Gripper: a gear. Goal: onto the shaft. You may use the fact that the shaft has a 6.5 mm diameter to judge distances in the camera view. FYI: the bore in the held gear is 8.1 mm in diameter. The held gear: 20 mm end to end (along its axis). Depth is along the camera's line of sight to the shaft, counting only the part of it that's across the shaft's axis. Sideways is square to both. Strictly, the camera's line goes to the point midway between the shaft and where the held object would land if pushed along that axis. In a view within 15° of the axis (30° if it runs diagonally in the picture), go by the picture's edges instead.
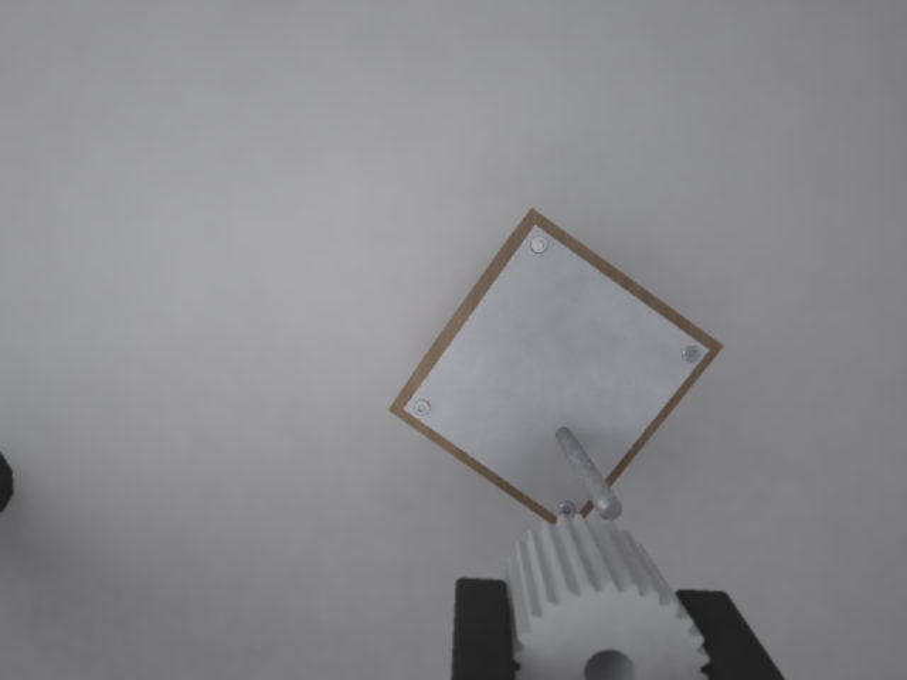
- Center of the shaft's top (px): (611, 511)
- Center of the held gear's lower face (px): (578, 584)
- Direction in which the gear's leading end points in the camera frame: [0.05, -0.11, 0.99]
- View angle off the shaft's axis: 32.9°
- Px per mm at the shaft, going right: 3.9
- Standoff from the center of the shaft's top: 23.3 mm
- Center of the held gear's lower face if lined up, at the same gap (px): (648, 571)
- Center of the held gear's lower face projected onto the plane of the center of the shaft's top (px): (555, 522)
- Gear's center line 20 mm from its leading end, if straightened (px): (609, 672)
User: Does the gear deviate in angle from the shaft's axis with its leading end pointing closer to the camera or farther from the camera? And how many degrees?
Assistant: 0.0°
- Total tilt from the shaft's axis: 0.0°
